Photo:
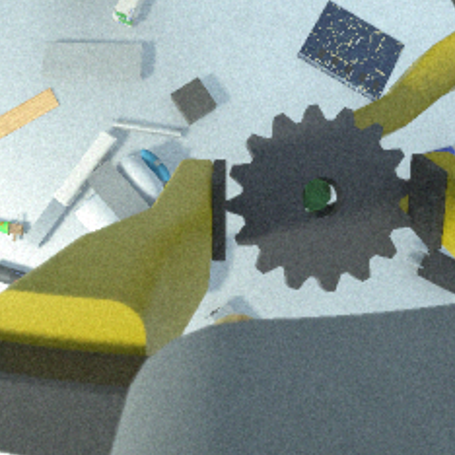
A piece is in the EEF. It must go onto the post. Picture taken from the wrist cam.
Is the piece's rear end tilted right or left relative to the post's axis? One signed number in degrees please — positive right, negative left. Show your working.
Leading end at [317, 199]
10 mm back along its center line: [324, 197]
If it were straight, that would be at [324, 195]
The difference has a component of 0.1 px left
At about 5.2 px/mm, that's 0.1 / 5.2 = 0.0 mm
Its rear end leans asin(0.0 / 10) = 0° that way
Answer: 0
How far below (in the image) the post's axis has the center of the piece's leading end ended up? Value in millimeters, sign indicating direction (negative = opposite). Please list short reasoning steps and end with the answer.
Leading end at [317, 199], post at [315, 192]
Gap along the axis ≈ 0.6 mm
Pushed straight on, it lands at [316, 199]
Its miss has a component of 6.9 px down in the image
Scale that way ≈ 4.73 px/mm
Offset = 6.9 / 4.73 = 1.5 mm
Answer: 1.5
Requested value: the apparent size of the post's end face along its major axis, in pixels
21 px
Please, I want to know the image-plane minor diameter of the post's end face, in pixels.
21 px
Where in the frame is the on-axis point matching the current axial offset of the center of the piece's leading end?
[315, 192]
